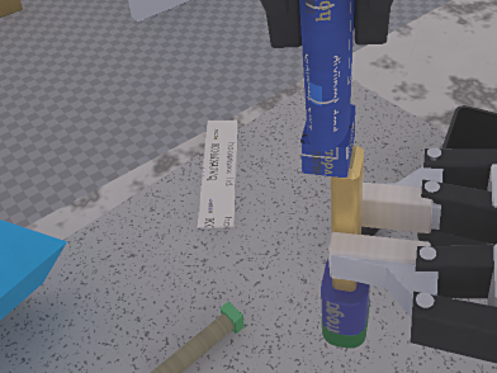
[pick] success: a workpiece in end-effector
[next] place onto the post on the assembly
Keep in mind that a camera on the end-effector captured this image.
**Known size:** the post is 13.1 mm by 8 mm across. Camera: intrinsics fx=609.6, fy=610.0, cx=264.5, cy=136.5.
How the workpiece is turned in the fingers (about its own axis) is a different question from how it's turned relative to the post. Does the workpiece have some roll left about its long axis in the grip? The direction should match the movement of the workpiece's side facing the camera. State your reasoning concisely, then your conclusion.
Across its leading end, its midline runs from (307, 151) to (351, 156)
Square in the fingers, that would run from (306, 154) to (351, 153)
So it's rolled about 9° left
Final answer: yes
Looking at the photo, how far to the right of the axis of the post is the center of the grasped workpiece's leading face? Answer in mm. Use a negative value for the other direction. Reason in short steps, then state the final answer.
Leading end at (329, 154), post at (347, 156)
Gap along the axis ≈ 0.2 mm
Pushed straight on, it lands at (329, 154)
Its miss has a component of 18.3 px left
Scale that way ≈ 3.67 px/mm
Offset = 18.3 / 3.67 = 5.0 mm
Final answer: -5.0
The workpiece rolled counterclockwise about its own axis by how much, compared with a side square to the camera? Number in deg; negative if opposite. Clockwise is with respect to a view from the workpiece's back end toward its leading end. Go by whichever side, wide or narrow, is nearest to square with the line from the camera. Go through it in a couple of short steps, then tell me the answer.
Across its leading end, its midline runs from (307, 151) to (351, 156)
Square to the camera, that would run from (306, 154) to (351, 154)
So it's rolled about 9° clockwise
Final answer: -9
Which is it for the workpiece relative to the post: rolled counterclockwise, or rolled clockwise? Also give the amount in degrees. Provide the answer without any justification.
counterclockwise, 1 deg
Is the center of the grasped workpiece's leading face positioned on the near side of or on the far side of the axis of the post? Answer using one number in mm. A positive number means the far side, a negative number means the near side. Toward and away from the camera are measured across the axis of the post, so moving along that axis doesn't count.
0.6
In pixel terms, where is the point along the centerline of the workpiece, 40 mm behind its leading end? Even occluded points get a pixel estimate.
(327, 29)
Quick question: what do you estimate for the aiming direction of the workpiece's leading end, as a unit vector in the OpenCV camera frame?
[0.08, 0.74, 0.67]
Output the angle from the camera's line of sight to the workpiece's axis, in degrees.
46 deg
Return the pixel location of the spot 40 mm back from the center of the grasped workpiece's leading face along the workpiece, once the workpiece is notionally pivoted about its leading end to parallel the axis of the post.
(326, 30)
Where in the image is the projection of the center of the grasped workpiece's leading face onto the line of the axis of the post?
(347, 155)
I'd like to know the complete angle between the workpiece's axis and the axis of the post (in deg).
0 deg
